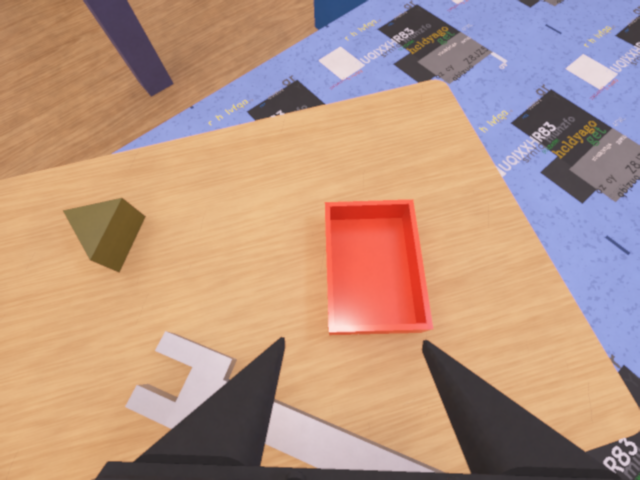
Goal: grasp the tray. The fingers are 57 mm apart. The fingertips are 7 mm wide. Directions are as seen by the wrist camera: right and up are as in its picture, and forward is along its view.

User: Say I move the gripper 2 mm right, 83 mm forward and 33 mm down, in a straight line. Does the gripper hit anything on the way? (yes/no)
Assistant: no

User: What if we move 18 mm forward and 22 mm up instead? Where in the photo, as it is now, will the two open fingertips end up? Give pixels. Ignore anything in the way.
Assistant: (289, 284) and (409, 286)

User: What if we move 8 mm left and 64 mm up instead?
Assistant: (267, 189) and (403, 190)

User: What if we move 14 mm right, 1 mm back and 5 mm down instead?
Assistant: (317, 353) and (455, 356)

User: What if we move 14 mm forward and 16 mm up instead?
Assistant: (288, 297) and (412, 299)

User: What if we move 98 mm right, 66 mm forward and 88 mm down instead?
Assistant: (450, 445) and (541, 448)

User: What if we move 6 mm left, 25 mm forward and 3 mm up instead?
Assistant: (279, 319) and (392, 321)

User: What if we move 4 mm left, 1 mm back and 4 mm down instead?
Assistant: (276, 353) and (414, 356)
